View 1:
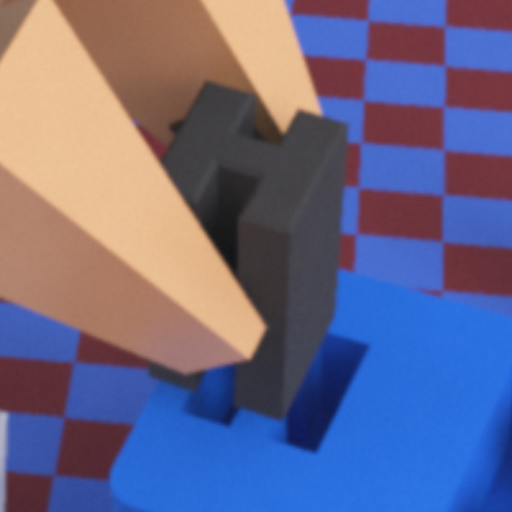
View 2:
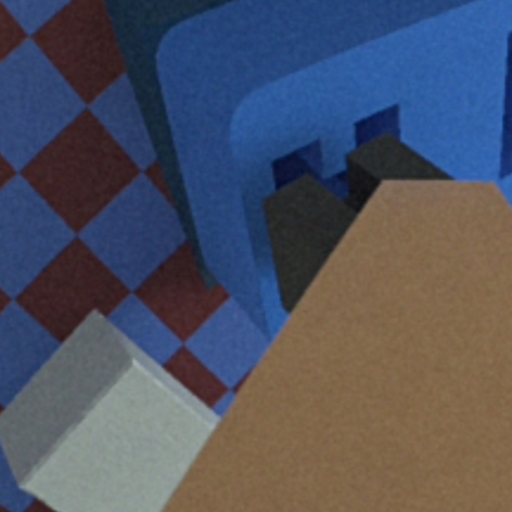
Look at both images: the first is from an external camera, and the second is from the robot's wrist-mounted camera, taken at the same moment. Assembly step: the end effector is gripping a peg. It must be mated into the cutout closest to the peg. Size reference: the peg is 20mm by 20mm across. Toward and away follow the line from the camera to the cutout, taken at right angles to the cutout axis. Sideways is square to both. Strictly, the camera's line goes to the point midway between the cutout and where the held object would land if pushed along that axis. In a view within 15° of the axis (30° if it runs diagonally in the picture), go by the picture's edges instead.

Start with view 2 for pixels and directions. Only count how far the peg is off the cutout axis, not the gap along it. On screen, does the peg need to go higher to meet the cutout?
Yes

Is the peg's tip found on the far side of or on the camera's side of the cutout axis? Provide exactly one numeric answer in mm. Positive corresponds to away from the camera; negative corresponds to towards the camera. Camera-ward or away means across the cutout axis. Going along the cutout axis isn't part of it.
-2.7

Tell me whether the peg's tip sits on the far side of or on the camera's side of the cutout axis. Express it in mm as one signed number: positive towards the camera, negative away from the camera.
2.7
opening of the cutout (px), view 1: [275, 378]
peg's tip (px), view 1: [242, 349]
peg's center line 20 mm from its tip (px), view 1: [244, 261]
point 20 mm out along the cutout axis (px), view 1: [271, 289]
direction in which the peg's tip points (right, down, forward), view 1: [0.07, 0.56, 0.82]
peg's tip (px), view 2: [329, 218]
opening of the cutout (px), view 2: [342, 188]
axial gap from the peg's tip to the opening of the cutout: 4.3 mm
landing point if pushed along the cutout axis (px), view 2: [312, 202]
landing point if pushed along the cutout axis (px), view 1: [243, 367]
